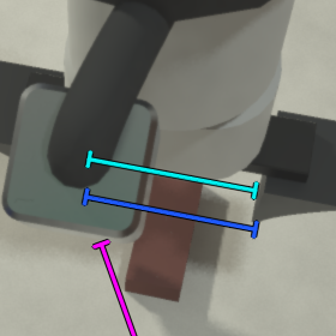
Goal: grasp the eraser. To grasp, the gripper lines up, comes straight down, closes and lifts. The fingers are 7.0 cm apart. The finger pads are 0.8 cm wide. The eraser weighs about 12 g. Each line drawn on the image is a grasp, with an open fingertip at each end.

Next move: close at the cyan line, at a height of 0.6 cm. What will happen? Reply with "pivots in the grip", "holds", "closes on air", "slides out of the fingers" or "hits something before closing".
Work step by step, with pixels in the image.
Open fingertips: [89, 159] and [255, 190]
Way in: clear.
The fingers overlap it by 0.6 cm from their tips.
Width at the pads: 2.1 cm
Once gripped, the pads press on it head-on.
Weight: about 12 g
Center of mass: [165, 230], 2.6 cm horizontally from the middle of where it's gripped
The pads can hold that.
Answer: holds
